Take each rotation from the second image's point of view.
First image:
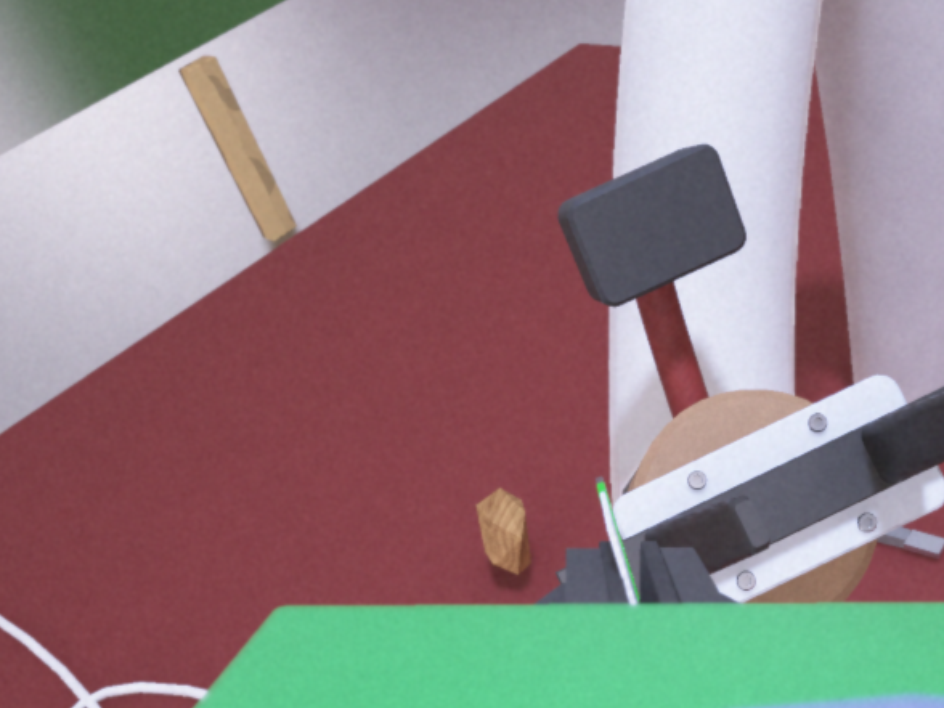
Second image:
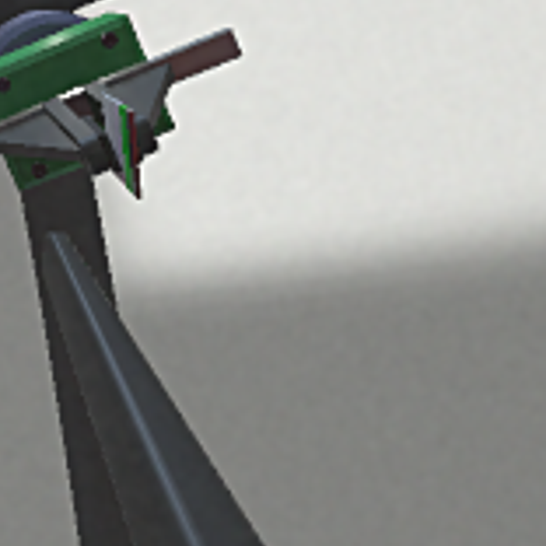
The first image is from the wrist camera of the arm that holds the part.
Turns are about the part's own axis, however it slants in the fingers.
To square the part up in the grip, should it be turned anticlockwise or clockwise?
Anticlockwise
